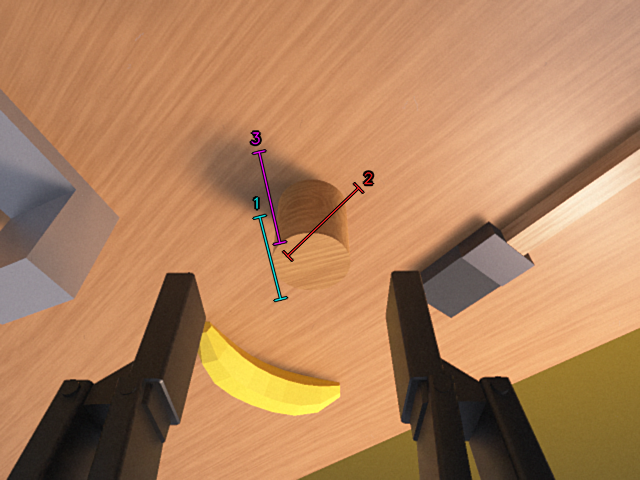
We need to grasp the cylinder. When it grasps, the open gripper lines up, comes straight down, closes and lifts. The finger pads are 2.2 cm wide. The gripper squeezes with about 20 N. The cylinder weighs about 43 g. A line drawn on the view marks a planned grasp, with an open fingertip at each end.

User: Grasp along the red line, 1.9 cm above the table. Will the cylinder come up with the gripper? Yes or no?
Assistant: Yes
